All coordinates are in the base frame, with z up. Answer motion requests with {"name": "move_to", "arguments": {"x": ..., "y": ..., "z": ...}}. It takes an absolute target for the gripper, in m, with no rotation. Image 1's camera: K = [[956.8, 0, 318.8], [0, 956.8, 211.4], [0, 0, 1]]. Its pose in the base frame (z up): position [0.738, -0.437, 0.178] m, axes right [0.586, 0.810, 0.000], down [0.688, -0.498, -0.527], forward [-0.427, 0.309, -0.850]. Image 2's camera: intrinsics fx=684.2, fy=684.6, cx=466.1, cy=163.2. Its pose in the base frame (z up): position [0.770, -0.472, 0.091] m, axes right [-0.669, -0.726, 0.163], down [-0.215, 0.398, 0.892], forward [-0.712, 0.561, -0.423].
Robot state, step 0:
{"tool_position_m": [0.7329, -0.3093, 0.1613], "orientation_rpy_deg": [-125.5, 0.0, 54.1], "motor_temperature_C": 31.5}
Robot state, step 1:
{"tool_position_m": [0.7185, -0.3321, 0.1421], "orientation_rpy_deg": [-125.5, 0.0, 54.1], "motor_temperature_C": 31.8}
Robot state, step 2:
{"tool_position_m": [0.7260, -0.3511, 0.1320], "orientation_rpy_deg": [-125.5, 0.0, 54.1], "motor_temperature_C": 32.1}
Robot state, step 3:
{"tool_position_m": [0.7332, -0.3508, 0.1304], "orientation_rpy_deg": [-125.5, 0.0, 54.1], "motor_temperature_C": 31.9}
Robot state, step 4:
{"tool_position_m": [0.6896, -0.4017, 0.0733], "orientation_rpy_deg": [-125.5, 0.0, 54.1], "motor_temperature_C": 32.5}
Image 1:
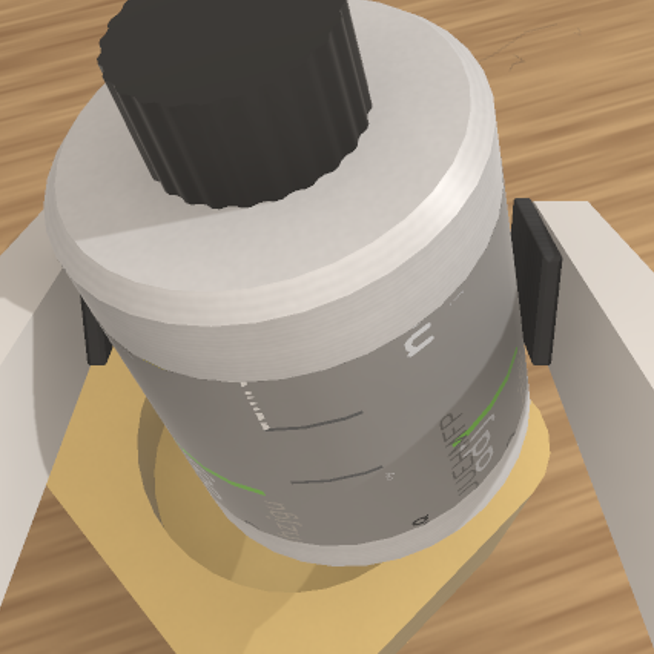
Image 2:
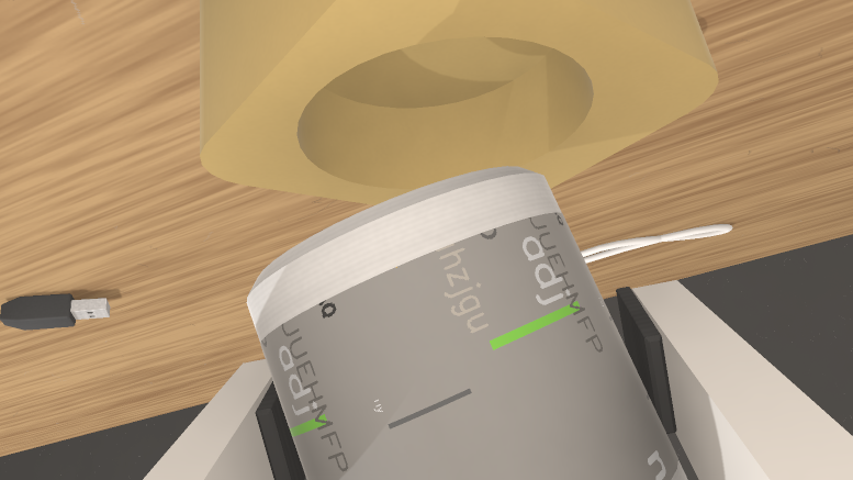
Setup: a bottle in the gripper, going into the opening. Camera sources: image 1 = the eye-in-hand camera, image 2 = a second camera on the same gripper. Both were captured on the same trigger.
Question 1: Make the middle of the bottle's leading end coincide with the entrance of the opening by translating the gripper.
{"name": "move_to", "arguments": {"x": 0.6818, "y": -0.4079, "z": 0.0570}}
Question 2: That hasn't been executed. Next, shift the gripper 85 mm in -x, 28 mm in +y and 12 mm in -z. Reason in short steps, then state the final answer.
Now at [0.6896, -0.4017, 0.0733]
Move by [-0.0850, 0.0280, -0.0120]
x: 0.6896 - 0.0850 = 0.6046
y: -0.4017 + 0.0280 = -0.3737
z: 0.0733 - 0.0120 = 0.0613
Answer: {"name": "move_to", "arguments": {"x": 0.6046, "y": -0.3737, "z": 0.0613}}
